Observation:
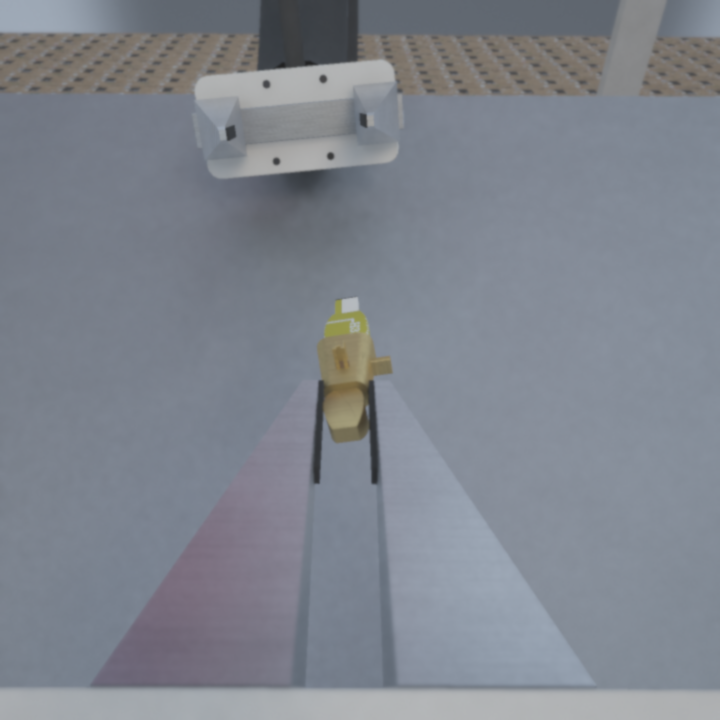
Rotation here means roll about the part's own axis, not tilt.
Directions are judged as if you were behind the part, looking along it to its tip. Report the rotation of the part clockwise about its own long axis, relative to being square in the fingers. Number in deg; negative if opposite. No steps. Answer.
-11

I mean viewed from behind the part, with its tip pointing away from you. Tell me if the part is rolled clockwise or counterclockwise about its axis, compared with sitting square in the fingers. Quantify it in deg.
counterclockwise, 11 deg
